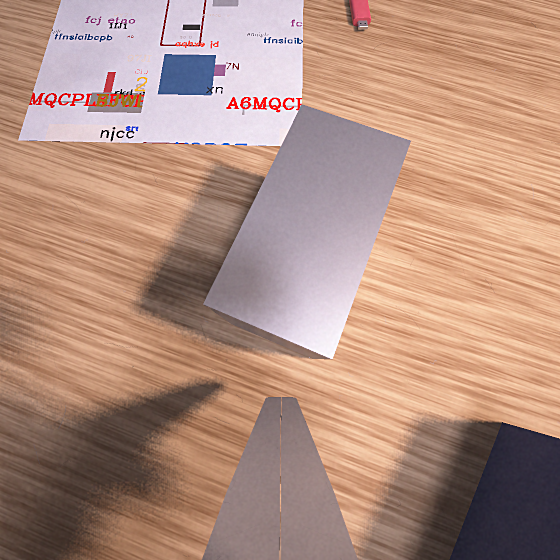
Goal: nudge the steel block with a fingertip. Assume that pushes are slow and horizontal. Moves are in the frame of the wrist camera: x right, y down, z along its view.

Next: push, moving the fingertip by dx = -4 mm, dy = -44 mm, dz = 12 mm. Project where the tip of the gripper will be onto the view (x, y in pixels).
[272, 298]

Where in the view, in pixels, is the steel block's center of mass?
[308, 246]

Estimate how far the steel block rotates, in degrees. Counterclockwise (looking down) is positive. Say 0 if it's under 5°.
-6

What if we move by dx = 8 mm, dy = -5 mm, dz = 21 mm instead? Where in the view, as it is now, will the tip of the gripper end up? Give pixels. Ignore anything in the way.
[297, 374]
